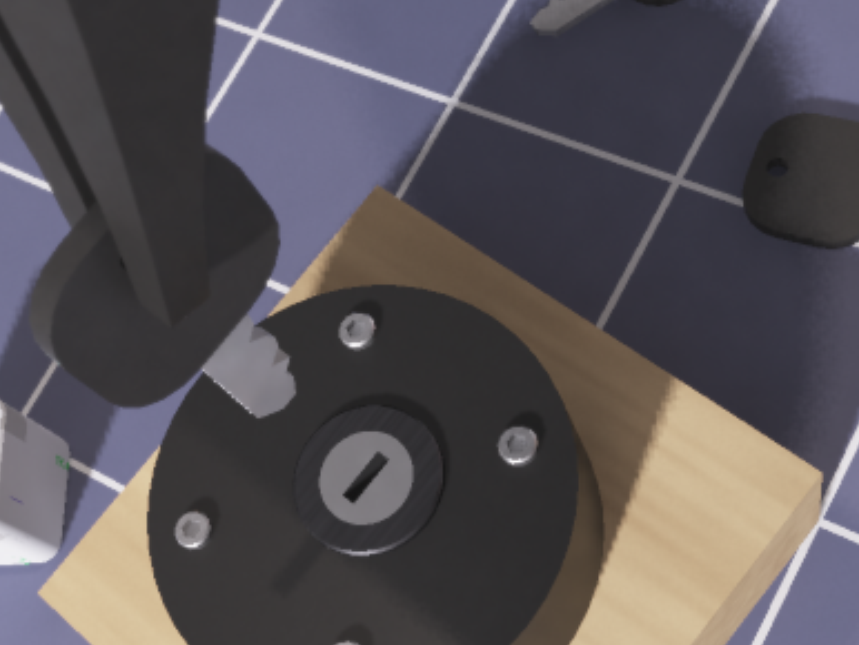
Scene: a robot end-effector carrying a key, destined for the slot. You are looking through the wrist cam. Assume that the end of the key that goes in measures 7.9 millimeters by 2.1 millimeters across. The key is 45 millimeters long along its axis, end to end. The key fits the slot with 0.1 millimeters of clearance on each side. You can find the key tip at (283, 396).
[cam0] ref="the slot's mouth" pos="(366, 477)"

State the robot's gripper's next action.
It's lined up and straight, so slide it straight in.
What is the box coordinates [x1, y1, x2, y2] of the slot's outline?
[342, 450, 389, 504]
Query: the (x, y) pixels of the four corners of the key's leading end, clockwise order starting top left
(283, 384), (295, 393), (283, 408), (271, 399)
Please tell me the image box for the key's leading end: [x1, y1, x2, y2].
[271, 384, 295, 408]
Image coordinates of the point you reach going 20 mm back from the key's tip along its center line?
(214, 329)
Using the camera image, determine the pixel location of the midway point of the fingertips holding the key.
(151, 288)
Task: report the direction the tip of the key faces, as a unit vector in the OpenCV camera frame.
[0.26, 0.32, 0.91]
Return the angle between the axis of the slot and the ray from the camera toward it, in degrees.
25
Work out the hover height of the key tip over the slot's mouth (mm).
32.9
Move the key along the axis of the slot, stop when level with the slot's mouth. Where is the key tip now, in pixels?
(366, 477)
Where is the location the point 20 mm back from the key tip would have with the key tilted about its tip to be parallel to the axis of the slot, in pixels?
(215, 329)
